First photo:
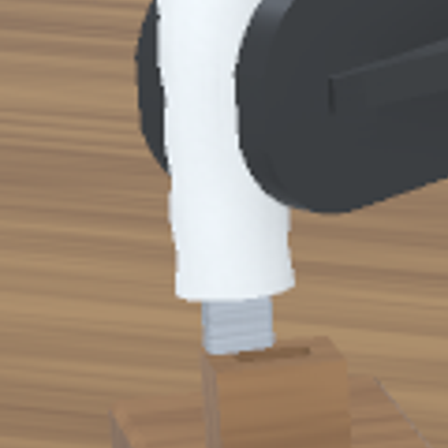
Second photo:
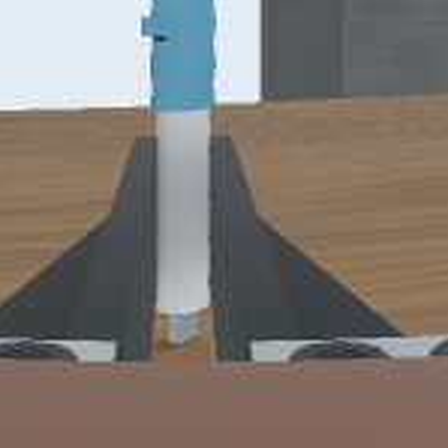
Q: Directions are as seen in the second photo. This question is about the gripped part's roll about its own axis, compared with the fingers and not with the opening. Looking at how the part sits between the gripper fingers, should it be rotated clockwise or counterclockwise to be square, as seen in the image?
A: Counterclockwise

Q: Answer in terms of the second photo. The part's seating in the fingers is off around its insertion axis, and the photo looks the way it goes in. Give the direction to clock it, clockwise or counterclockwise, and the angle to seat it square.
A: counterclockwise, 30°

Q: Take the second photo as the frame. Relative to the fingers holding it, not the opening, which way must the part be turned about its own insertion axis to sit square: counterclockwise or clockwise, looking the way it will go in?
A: Counterclockwise

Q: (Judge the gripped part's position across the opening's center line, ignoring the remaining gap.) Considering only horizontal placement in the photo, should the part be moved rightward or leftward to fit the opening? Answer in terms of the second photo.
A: It should be moved leftward.

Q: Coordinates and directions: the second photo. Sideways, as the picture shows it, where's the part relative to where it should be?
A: Too far right

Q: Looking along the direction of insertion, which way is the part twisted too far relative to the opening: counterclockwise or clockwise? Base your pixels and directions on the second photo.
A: counterclockwise

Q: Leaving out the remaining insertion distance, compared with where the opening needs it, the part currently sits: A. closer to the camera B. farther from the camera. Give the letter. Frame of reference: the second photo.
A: B

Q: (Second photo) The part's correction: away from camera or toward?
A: Toward the camera.
